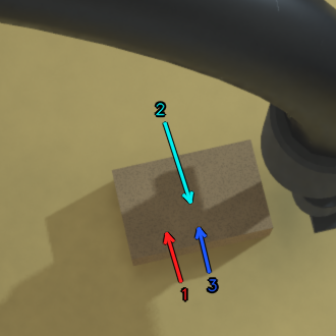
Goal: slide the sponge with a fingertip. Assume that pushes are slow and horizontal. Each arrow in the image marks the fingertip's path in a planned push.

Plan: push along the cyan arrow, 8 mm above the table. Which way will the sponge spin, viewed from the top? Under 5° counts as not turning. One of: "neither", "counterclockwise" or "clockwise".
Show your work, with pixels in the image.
The push goes from (165, 123) to (190, 201).
In the image, it goes mostly down.
The center of mass is at (191, 203).
The push's line passes through the center of mass.
Pushing down, through the center of mass, slides it with almost no turn.
Answer: neither
